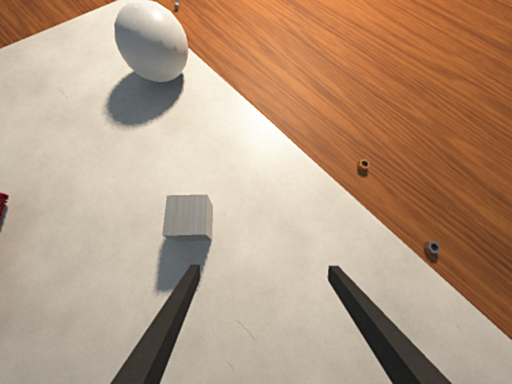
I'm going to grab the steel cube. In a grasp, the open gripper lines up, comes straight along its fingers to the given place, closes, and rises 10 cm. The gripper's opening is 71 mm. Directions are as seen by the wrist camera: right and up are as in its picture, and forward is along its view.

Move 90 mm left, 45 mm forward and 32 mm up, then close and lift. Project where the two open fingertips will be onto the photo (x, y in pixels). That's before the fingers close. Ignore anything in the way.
(97, 207) and (192, 208)

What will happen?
A finger hits the steel cube on the way in.

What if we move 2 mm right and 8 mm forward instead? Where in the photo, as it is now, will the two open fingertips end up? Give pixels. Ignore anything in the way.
(207, 265) and (326, 266)

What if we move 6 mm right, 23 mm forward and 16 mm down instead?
(218, 282) and (325, 282)
